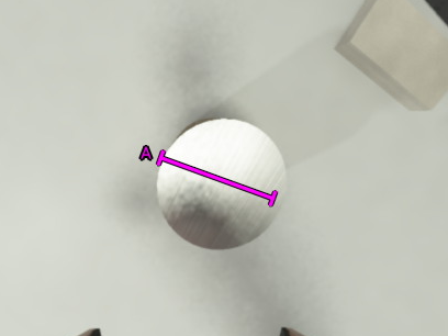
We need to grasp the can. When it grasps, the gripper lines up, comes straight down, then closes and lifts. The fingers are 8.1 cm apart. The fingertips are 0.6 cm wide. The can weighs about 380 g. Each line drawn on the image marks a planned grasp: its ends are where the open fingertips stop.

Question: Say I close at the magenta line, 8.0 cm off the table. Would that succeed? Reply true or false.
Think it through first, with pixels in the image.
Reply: Open fingertips: (160, 157) and (272, 198)
Way in: clear.
The fingers overlap it by 3.0 cm from their tips.
Width at the pads: 7.3 cm
Once gripped, the pads press on it head-on.
Weight: about 380 g
Center of mass: (214, 174), 0.5 cm horizontally from the middle of where it's gripped
The pads can hold that.
Answer: true
